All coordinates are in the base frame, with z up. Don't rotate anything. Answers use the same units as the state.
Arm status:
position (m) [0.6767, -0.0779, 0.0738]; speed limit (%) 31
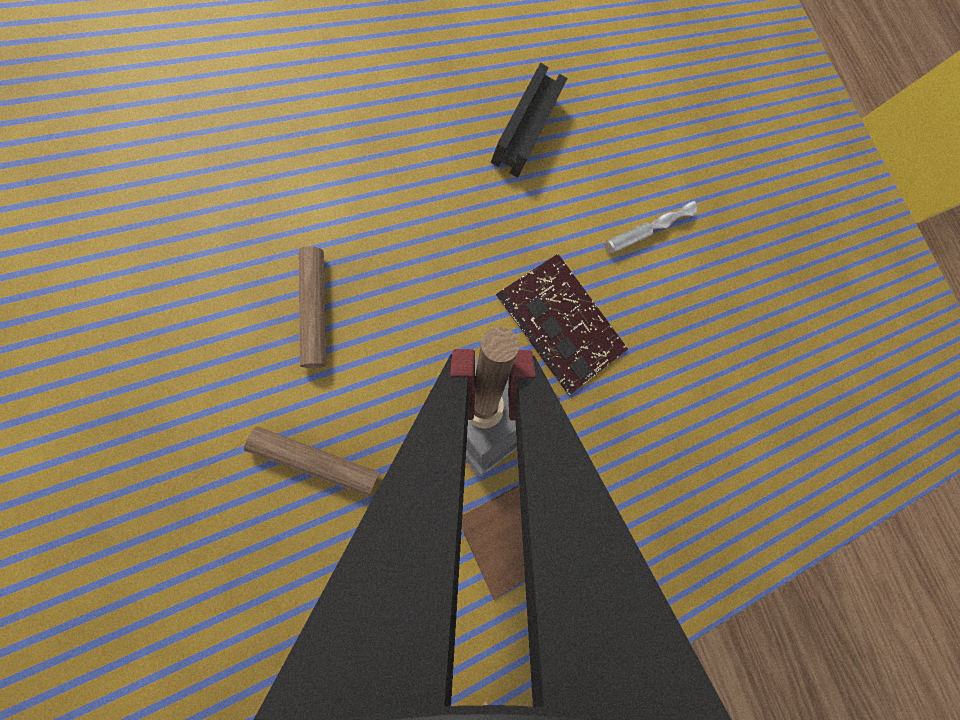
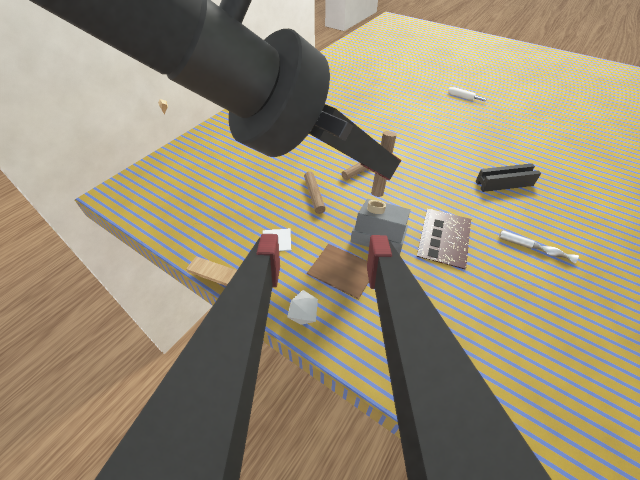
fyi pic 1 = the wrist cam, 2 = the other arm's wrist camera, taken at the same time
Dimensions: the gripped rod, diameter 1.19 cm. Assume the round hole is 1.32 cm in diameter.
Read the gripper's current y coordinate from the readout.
-0.0779
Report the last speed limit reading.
31%
